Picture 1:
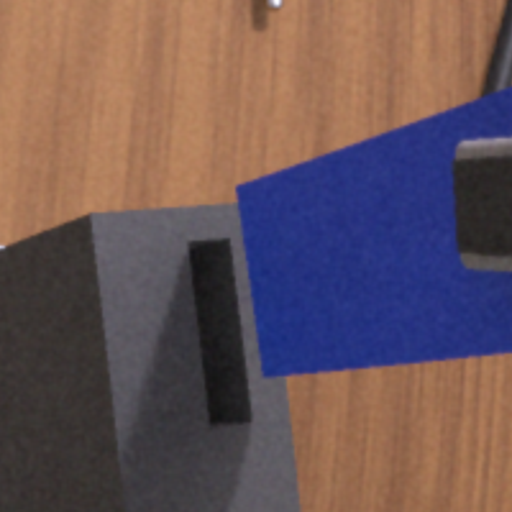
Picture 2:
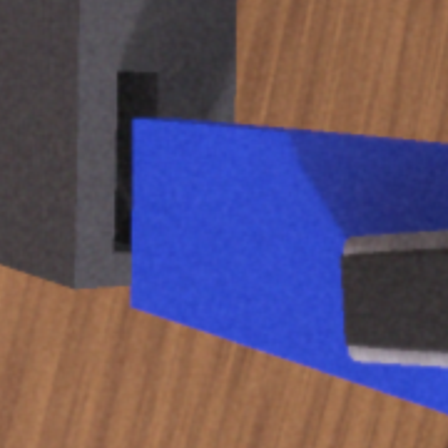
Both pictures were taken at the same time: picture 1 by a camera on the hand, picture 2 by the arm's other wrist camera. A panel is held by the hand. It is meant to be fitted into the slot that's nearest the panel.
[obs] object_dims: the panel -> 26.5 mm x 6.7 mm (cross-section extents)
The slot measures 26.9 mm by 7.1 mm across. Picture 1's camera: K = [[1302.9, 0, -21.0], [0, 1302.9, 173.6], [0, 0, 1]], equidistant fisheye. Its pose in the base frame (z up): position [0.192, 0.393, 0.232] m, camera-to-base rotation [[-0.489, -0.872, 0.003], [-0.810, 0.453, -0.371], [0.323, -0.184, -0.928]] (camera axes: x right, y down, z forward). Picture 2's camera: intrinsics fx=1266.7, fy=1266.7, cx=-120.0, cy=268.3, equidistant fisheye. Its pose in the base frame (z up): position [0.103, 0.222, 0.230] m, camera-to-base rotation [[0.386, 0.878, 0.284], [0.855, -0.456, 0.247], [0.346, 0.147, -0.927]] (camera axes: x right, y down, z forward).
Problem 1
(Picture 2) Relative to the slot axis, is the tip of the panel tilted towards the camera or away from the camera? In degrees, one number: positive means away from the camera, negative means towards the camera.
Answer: 0

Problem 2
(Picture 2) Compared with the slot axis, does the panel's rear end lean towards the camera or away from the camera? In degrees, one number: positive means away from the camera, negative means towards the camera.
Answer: 0

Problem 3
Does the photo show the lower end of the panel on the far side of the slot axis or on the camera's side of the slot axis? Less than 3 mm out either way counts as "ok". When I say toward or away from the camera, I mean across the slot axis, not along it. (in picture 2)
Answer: ok

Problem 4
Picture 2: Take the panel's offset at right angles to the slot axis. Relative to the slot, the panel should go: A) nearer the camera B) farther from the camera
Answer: B
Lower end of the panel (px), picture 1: x=269, y=279
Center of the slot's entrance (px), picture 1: x=220, y=332
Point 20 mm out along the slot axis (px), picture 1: x=295, y=321
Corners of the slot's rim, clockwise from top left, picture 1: x=187, y=241, x=230, y=237, x=252, y=422, x=209, y=429
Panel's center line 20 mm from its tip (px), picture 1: x=352, y=261
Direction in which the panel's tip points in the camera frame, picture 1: [-0.32, 0.18, 0.93]
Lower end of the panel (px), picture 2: x=151, y=212
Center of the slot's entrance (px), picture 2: x=136, y=162
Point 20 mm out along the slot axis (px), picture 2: x=213, y=173
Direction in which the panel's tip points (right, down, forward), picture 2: [-0.35, -0.15, 0.93]
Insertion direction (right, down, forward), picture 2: [-0.35, -0.15, 0.93]
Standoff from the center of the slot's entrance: 10 mm
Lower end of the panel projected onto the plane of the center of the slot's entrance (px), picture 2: x=116, y=205
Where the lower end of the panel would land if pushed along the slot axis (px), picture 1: x=234, y=286

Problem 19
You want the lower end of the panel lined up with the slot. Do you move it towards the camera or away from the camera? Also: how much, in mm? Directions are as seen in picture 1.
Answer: 4 mm towards

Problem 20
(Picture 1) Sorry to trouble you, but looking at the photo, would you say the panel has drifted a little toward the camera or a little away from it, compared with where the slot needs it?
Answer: away
